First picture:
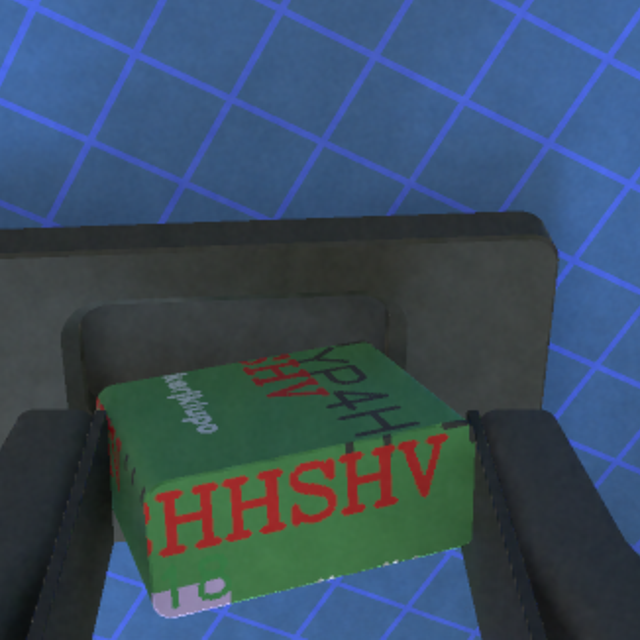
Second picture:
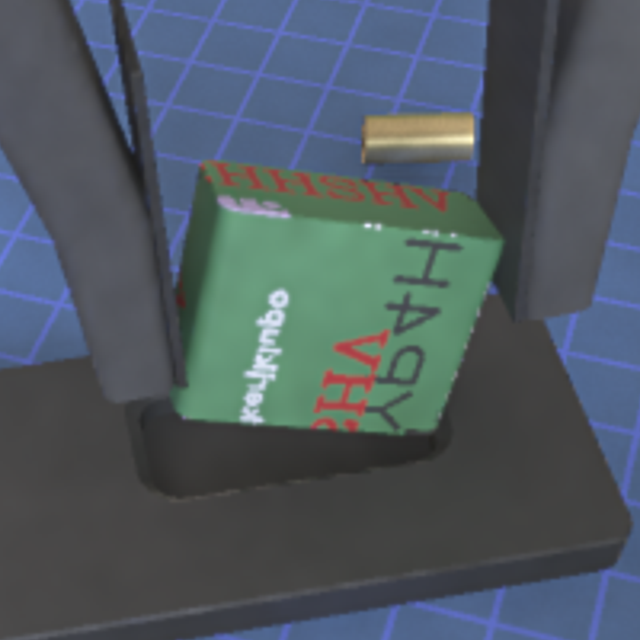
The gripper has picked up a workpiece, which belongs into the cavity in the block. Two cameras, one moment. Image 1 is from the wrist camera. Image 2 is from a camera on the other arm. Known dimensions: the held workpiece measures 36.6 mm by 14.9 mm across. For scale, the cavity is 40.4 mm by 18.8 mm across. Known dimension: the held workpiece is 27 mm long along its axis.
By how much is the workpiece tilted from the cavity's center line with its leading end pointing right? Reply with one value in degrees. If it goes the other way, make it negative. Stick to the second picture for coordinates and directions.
-11.3
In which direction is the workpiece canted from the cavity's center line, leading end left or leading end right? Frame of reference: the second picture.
left
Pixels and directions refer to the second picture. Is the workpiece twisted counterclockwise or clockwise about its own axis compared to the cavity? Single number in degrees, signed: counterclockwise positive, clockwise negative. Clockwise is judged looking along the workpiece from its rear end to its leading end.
-0.1
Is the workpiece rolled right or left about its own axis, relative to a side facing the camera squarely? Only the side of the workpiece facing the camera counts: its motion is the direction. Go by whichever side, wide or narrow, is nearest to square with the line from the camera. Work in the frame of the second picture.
right
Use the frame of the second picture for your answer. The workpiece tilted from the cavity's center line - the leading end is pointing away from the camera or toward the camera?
toward
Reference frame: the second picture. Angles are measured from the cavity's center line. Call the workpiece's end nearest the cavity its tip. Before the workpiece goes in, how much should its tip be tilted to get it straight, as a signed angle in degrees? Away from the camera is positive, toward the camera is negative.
+19.0°
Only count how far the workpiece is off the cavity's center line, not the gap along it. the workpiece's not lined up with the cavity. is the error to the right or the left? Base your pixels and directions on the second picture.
to the right
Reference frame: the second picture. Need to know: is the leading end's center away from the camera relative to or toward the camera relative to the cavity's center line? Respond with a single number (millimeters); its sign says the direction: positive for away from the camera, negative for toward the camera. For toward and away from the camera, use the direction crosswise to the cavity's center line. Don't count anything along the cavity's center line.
-2.3
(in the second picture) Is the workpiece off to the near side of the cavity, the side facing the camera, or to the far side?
near
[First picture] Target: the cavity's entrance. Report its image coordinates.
(236, 369)
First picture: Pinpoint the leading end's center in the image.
(243, 417)
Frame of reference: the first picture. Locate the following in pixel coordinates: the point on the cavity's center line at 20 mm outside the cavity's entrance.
(240, 474)
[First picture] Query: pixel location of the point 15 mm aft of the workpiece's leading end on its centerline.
(282, 467)
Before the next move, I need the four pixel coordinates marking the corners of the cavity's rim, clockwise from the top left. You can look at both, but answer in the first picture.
(73, 315), (393, 302), (388, 419), (85, 433)
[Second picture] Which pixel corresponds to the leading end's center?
(297, 399)
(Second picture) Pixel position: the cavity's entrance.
(287, 419)
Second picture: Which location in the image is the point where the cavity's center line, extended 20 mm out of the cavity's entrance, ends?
(292, 310)
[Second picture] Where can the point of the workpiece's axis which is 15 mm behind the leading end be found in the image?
(327, 295)
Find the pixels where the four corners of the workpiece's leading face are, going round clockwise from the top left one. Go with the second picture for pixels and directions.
(156, 360), (404, 381), (439, 437), (177, 419)
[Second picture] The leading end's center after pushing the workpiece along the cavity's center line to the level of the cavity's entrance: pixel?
(295, 432)
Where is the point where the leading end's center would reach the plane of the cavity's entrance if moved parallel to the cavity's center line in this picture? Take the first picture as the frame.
(242, 385)
